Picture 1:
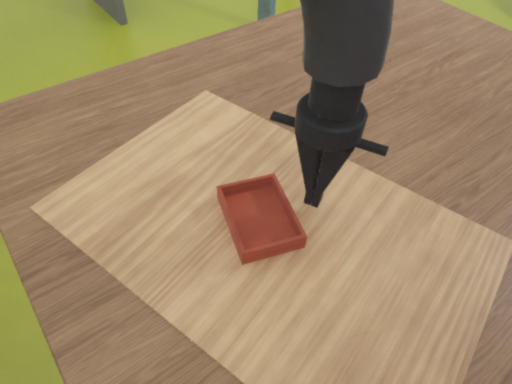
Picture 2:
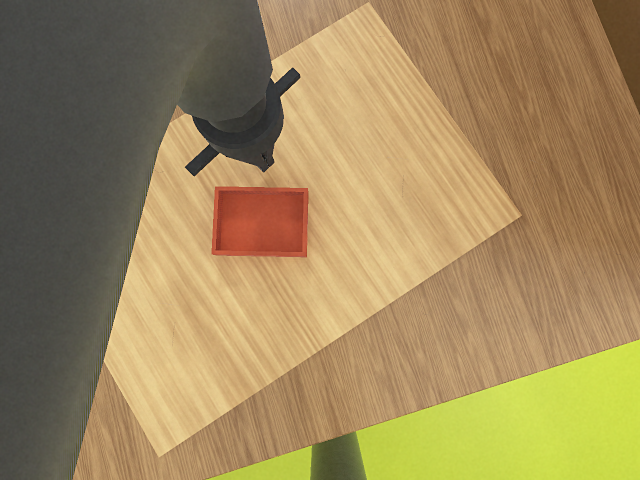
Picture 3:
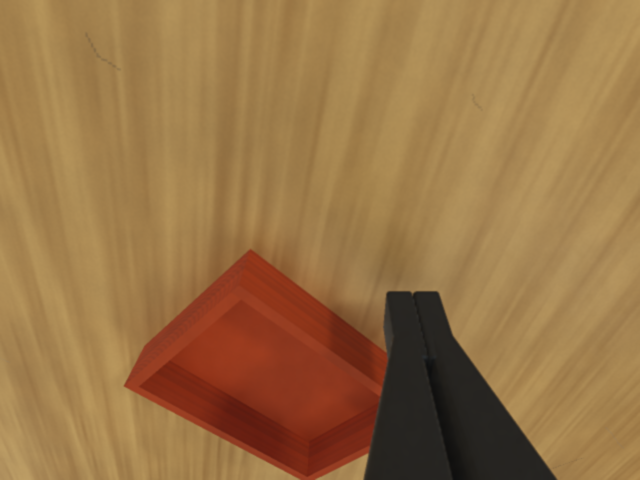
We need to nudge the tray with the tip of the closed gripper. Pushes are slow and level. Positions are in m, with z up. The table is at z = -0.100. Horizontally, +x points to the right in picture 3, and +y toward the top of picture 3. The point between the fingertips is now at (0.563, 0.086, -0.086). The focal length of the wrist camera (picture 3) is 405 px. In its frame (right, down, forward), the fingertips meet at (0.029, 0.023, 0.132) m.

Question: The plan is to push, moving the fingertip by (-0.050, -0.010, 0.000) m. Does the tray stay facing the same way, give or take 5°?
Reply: No

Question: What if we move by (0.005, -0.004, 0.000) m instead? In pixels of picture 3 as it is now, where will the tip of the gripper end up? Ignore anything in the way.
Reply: (424, 319)

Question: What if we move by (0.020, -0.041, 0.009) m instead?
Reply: (457, 413)
